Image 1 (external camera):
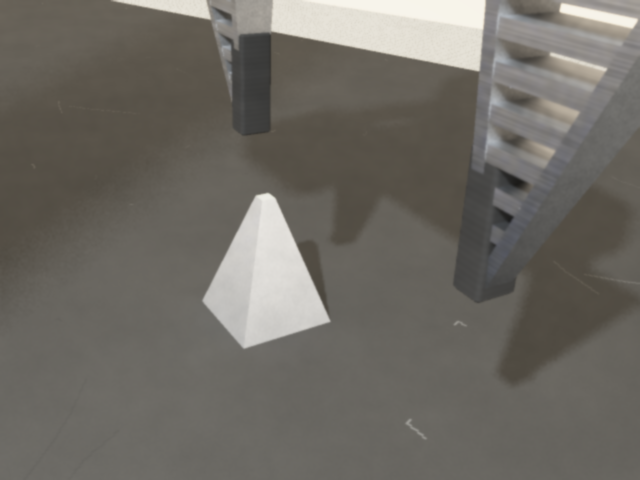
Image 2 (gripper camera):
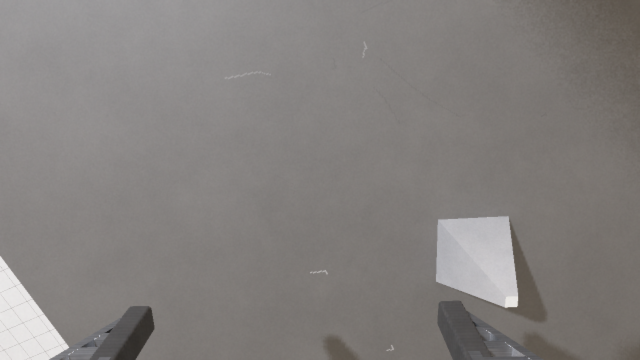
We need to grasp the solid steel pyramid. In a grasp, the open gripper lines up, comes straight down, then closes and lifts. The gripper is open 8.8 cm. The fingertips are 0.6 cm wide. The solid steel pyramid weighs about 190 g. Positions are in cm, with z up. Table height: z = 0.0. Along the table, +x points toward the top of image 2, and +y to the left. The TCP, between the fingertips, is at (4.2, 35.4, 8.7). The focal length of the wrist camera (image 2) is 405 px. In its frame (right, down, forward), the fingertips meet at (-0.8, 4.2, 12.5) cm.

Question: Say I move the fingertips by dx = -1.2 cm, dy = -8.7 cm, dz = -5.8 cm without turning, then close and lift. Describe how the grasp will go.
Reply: It's held firmly, and lifts cleanly.

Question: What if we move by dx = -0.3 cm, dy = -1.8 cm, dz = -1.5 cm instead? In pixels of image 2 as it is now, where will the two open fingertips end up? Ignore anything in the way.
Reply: (224, 298) and (478, 294)

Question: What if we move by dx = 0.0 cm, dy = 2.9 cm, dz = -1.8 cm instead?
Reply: (92, 286) and (341, 281)

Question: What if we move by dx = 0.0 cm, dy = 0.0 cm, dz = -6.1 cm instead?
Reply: (206, 234) and (400, 230)
